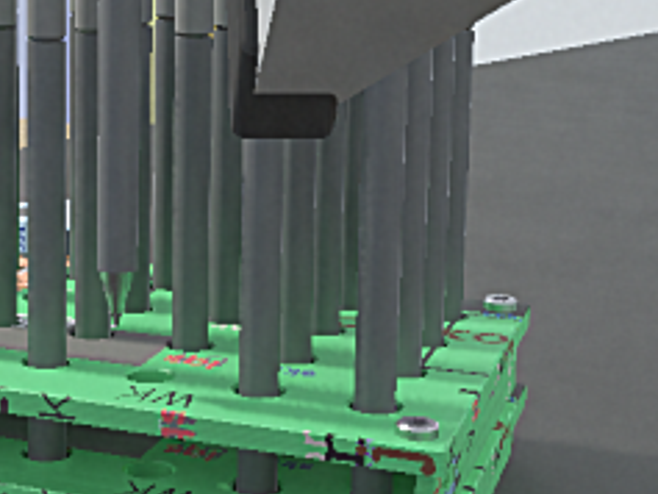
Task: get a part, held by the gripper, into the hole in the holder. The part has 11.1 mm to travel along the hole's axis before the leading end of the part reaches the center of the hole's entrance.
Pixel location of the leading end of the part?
[116, 326]
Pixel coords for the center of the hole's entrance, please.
[149, 374]
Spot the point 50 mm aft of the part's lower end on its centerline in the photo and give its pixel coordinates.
[119, 39]
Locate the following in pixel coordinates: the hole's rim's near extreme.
[150, 382]
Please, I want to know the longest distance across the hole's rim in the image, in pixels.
48 px
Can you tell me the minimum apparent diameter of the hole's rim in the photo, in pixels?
15 px
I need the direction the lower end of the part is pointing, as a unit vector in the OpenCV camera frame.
[-0.02, 0.99, 0.15]
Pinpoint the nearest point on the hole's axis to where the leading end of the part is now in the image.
[150, 315]
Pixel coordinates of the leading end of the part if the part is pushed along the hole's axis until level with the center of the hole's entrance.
[116, 387]
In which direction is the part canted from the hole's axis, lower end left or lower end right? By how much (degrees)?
0°
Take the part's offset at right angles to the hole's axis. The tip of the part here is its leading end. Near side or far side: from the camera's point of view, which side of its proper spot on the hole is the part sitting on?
Near side
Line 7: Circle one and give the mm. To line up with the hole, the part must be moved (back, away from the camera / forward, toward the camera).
Back, away from the camera, 7 mm
